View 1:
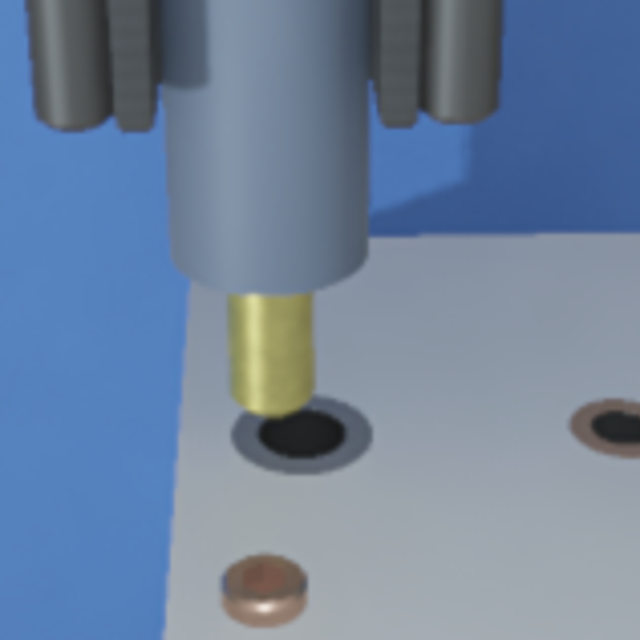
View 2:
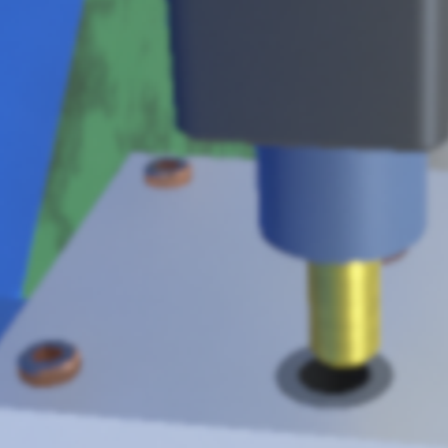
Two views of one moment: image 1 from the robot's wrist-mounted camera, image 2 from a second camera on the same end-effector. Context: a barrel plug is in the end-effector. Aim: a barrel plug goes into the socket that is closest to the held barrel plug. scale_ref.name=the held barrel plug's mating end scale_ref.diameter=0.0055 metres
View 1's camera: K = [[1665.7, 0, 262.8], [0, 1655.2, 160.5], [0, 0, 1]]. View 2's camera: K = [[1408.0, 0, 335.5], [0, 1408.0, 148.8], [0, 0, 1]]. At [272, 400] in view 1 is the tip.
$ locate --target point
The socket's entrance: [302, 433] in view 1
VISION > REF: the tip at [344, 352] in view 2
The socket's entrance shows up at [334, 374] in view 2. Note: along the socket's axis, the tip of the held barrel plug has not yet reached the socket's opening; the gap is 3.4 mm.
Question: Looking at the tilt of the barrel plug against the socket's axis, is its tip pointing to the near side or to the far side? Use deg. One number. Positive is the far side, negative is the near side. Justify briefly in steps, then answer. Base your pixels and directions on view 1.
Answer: If it were straight, the barrel plug would be seen about 57° from end-on
It's seen about 57° from end-on
Its rear end leans 57 - 57 = 0°
=> 0
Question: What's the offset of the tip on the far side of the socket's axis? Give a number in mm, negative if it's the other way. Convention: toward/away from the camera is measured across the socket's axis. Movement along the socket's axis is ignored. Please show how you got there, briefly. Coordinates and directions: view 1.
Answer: View 1: tip at [272, 400], socket at [302, 433]
View 2: tip at [344, 352], socket at [334, 374]
Let g be the gap along the axis, d the offset away from view 1's camera, and s the offset to the right in view 1
s ≈ -1.9 mm
In view 1 it looks 2.1 mm out along the axis: 0.83 g + 0.56 d + 0.01 s = 2.1
In view 2 it looks 0.8 mm across the axis (right is positive): -0.98 d + 0.18 s = 0.8
Solving: g = 3.3 mm, d = -1.2 mm
=> -1.2
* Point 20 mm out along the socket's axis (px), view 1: [299, 157]
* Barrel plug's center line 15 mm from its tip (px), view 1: [268, 189]
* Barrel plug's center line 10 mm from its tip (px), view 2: [342, 235]
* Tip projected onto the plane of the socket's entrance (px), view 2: [345, 389]
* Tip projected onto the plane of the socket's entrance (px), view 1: [272, 444]
